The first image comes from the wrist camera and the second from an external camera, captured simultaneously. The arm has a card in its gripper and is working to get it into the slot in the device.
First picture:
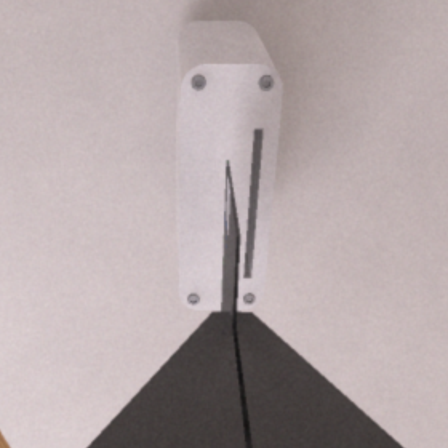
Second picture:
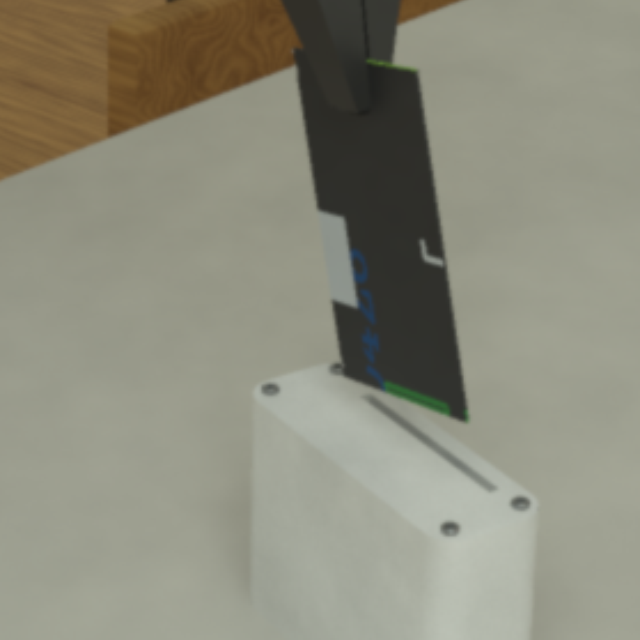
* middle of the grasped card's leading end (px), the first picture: x=224, y=243
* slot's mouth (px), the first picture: x=252, y=208
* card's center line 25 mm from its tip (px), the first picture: x=226, y=268
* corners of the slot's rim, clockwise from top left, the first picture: x=254, y=129, x=263, y=129, x=251, y=278, x=243, y=278
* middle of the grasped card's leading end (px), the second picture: x=404, y=399
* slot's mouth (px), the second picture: x=427, y=441
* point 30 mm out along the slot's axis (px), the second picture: x=432, y=332
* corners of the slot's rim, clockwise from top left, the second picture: x=360, y=396, x=370, y=393, x=499, y=488, x=489, y=492
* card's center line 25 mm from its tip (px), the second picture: x=389, y=301
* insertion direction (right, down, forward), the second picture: [-0.05, 0.95, 0.30]
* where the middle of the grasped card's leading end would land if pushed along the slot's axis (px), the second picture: x=401, y=460
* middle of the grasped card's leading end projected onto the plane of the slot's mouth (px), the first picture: x=220, y=219

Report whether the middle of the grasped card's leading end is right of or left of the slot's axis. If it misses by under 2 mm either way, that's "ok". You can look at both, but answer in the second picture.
left

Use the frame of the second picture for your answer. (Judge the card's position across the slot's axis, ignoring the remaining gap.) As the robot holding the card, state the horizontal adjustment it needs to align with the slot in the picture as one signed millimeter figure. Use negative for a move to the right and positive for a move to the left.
-6.2 mm

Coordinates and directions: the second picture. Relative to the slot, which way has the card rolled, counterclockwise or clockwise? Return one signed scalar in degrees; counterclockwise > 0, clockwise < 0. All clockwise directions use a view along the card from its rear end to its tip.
0

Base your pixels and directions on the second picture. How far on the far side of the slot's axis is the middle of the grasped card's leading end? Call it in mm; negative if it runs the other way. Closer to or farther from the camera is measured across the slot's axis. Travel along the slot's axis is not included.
-9.9

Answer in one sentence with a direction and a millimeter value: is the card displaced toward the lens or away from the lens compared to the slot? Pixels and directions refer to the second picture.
It is displaced 9.9 mm toward the lens.

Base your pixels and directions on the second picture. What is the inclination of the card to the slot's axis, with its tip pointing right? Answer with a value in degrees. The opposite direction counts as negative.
10

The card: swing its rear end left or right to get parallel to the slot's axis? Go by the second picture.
right

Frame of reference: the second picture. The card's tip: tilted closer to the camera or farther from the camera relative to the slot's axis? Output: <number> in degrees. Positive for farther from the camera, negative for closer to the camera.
-8

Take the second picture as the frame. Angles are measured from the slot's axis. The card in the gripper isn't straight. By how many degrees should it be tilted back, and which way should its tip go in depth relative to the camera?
8°, tip away from the camera

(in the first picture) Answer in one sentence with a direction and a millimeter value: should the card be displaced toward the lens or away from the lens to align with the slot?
It should be displaced 1.7 mm toward the lens.
